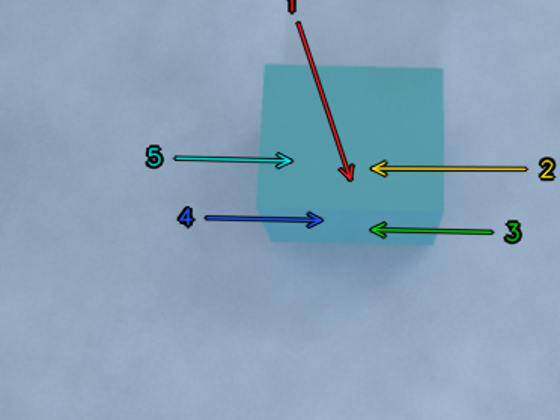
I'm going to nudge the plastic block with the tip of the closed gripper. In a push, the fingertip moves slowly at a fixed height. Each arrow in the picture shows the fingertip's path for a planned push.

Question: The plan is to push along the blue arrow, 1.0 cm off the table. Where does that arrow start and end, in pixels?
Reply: From (206, 217) to (320, 220)

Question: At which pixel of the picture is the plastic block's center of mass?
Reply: (353, 159)

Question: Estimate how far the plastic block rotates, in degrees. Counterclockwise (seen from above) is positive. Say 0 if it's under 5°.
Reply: 29
